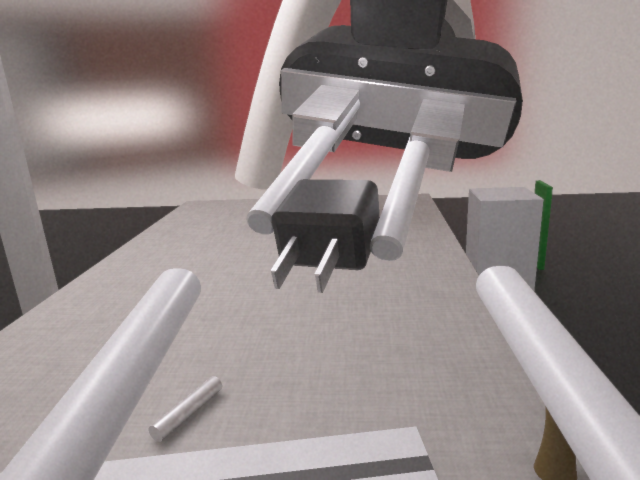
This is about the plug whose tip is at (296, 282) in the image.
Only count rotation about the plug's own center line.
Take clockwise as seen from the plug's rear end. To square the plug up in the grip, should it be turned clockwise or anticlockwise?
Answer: Anticlockwise
